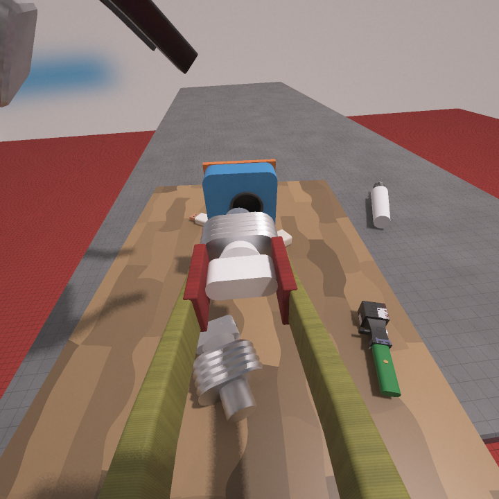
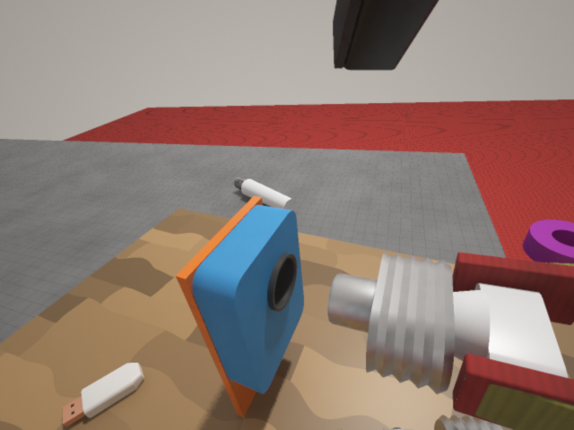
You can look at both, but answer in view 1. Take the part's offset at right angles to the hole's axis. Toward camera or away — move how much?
6.7 mm away from the camera.

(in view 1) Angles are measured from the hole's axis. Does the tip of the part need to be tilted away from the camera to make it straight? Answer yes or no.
no

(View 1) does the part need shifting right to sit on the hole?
yes

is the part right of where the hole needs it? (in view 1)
no
